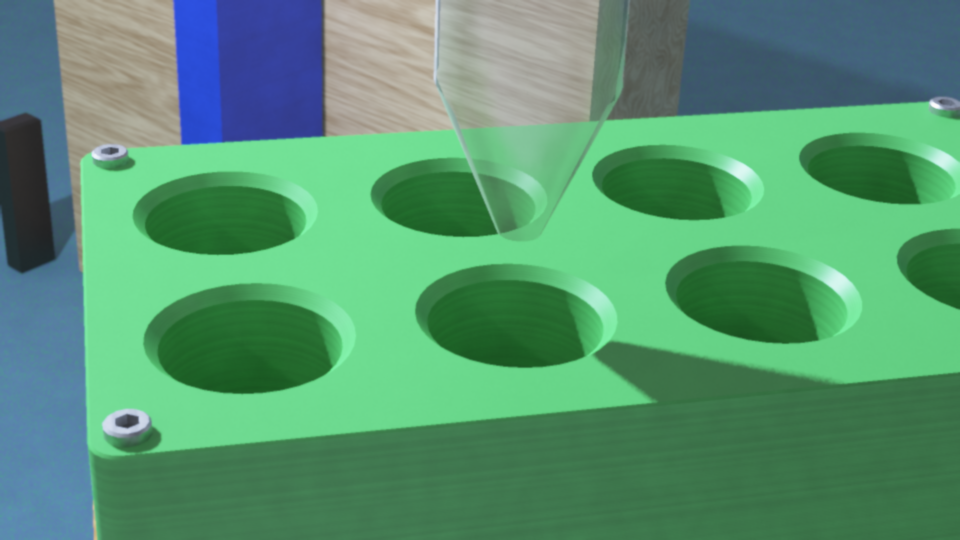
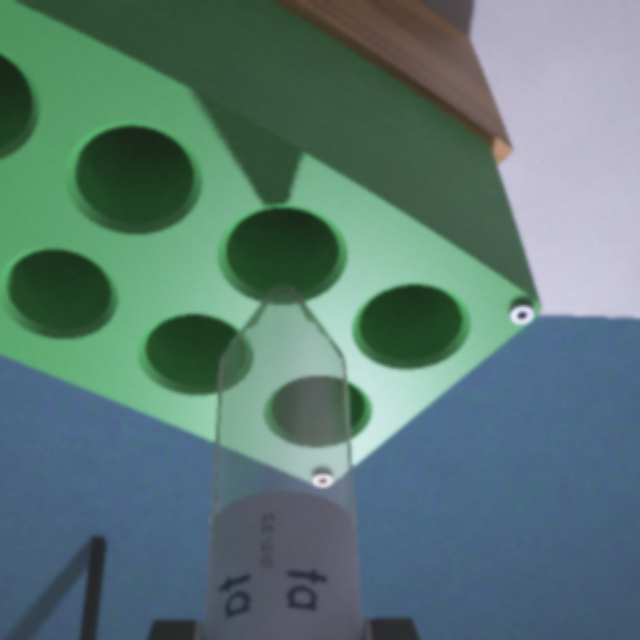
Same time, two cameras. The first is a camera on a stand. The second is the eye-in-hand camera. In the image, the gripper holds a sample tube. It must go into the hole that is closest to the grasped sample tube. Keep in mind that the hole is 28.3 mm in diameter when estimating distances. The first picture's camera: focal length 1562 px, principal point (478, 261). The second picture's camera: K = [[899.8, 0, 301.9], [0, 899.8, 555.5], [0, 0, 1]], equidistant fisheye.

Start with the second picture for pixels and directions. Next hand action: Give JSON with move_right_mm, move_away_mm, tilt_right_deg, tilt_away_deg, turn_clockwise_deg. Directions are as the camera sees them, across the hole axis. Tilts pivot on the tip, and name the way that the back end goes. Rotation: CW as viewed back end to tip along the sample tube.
{"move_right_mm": -0.1, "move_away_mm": -0.2, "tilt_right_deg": 0, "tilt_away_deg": 0, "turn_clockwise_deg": 0}
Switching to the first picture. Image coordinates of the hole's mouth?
(516, 312)
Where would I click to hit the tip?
(519, 231)
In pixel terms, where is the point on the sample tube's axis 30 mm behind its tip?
(529, 48)
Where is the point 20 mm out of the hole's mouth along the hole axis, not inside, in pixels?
(522, 200)
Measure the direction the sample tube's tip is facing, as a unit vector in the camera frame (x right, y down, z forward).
[-0.04, 0.88, 0.48]
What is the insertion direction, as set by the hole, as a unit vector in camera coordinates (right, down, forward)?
[-0.04, 0.87, 0.48]
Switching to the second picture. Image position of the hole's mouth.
(282, 257)
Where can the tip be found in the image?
(283, 295)
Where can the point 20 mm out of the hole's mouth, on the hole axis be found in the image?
(282, 309)
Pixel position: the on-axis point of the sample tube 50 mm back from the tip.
(283, 460)
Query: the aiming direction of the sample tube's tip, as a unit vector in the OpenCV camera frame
[-0.01, -0.85, 0.53]
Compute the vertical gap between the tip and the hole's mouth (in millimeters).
14.7 mm
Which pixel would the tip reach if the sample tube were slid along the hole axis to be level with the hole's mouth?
(283, 257)
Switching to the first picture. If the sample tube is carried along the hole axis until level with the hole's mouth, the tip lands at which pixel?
(514, 312)
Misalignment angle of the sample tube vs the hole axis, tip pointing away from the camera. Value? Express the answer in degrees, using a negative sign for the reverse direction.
-1
